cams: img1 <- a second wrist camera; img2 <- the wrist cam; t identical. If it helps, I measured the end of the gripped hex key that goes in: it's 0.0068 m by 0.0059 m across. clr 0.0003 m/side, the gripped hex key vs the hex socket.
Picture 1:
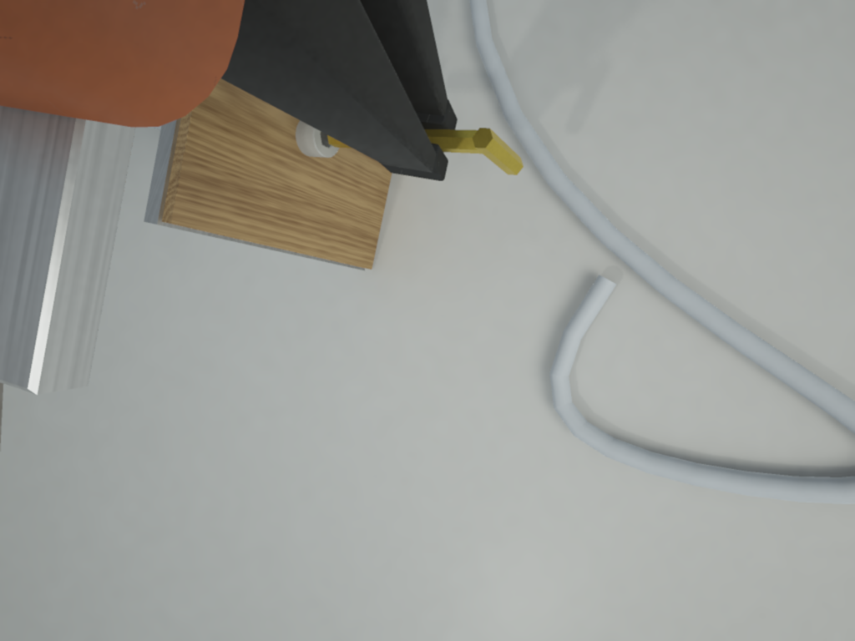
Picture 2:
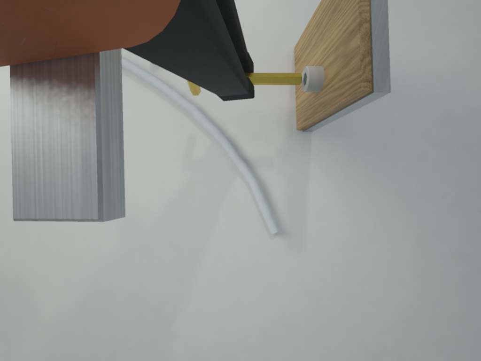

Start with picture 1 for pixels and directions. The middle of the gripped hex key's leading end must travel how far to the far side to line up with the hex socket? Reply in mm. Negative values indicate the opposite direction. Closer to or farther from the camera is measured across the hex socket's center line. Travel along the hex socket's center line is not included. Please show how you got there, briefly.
Picture 1: leading end at (332, 137), hex socket at (328, 137)
Picture 2: leading end at (300, 79), hex socket at (304, 79)
Let g be the gap along the axis, d the offset away from picture 1's camera, and s the offset downward in picture 1
s ≈ 0.0 mm
In picture 1 it looks 1.7 mm out along the axis: 0.71 g + 0.71 d = 1.7
In picture 2 it looks 2.4 mm out along the axis: 0.96 g + 0.23 d + 0.19 s = 2.4
Solving: g = 2.5 mm, d = -0.1 mm
Final answer: 0.1

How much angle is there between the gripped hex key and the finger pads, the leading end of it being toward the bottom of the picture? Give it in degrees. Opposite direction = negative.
0

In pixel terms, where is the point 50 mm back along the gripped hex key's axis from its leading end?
(451, 141)

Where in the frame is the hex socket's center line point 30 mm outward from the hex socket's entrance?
(393, 139)

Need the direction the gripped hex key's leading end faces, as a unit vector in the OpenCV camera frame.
[-0.84, -0.20, 0.51]

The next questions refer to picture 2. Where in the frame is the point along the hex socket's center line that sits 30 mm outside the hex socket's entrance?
(253, 79)

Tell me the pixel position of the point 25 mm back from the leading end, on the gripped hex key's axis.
(258, 79)

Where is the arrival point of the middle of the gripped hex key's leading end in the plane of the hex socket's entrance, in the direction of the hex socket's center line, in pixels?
(304, 79)

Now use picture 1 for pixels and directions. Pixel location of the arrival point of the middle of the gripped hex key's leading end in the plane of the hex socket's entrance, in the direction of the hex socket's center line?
(327, 137)
